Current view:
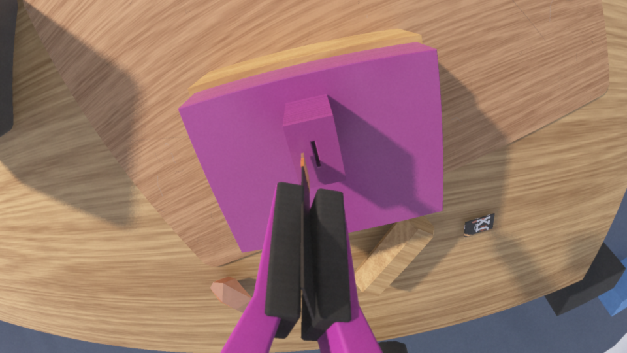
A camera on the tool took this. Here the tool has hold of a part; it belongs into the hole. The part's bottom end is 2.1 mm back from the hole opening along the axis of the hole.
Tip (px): (305, 165)
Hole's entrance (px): (316, 154)
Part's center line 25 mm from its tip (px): (306, 207)
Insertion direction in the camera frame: [-0.05, -0.50, 0.86]
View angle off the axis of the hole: 27°
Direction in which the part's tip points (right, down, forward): [-0.04, -0.43, 0.90]
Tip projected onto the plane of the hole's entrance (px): (305, 162)
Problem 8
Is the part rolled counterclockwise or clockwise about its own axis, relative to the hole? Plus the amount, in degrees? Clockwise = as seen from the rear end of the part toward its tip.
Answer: 1° clockwise
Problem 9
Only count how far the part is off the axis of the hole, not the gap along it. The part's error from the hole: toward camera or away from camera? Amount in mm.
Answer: Away from camera, 2.5 mm.
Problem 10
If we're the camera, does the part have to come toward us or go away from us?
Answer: toward us
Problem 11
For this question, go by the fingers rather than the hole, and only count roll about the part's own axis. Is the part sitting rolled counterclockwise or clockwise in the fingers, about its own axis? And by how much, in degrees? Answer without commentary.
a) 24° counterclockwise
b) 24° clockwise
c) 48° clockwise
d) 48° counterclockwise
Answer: a
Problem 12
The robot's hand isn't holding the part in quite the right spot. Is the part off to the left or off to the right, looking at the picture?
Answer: It's off to the left.
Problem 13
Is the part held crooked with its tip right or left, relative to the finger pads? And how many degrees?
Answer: 2° right
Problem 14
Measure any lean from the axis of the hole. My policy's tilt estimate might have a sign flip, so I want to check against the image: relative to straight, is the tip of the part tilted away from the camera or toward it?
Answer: The tip is tilted away from the camera.
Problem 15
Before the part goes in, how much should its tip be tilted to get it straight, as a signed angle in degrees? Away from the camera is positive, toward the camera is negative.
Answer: -5°
